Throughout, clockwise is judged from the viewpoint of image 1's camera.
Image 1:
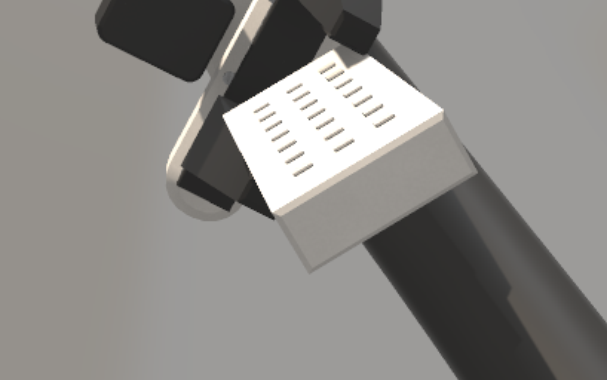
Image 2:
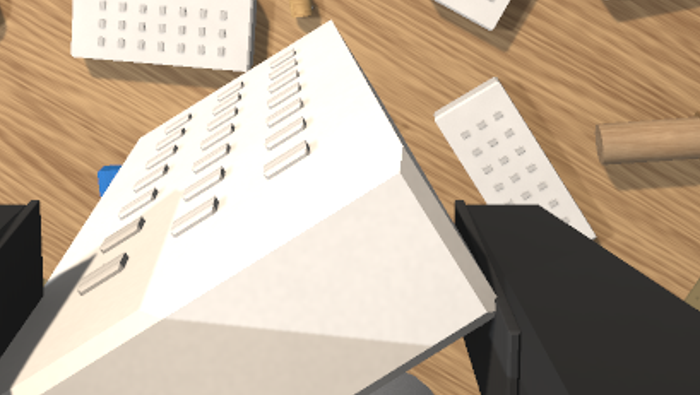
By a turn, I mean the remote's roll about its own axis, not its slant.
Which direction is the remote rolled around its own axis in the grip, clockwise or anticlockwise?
clockwise
